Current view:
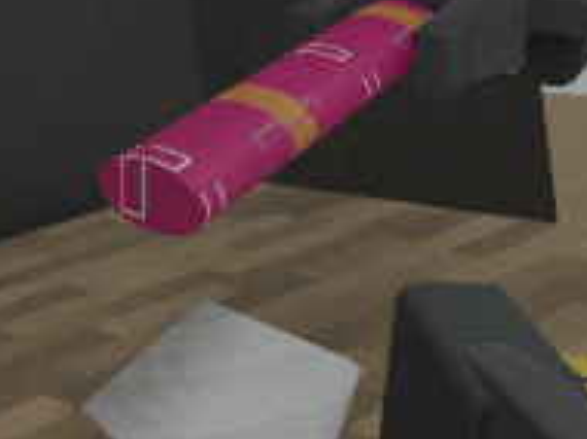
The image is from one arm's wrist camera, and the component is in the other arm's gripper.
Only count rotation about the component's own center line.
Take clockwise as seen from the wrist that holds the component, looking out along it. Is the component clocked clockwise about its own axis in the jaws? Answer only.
no
